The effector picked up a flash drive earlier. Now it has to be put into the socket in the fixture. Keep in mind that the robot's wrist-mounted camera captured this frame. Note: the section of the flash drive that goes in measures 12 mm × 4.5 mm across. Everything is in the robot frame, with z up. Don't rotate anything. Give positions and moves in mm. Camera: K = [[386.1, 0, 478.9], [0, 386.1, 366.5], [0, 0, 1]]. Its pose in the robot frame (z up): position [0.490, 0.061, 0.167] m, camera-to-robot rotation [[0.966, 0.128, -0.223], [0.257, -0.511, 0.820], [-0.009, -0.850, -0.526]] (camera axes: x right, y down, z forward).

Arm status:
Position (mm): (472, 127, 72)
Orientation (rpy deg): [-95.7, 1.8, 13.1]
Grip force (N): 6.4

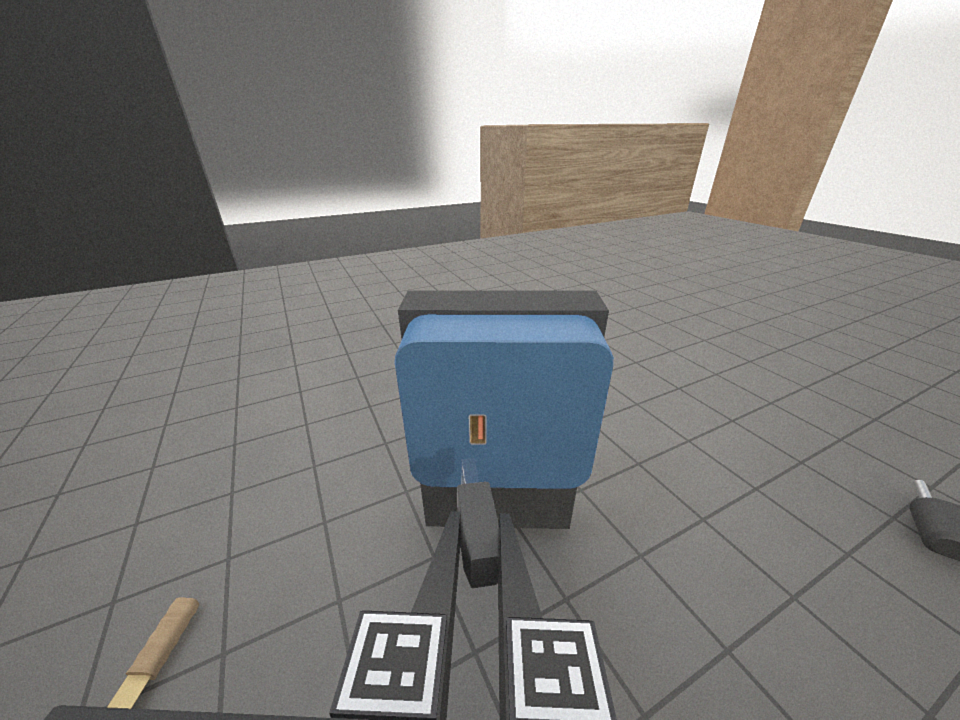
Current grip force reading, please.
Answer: 6.4 N

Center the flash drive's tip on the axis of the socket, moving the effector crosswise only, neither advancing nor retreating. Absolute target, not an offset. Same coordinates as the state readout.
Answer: (475, 128, 80)
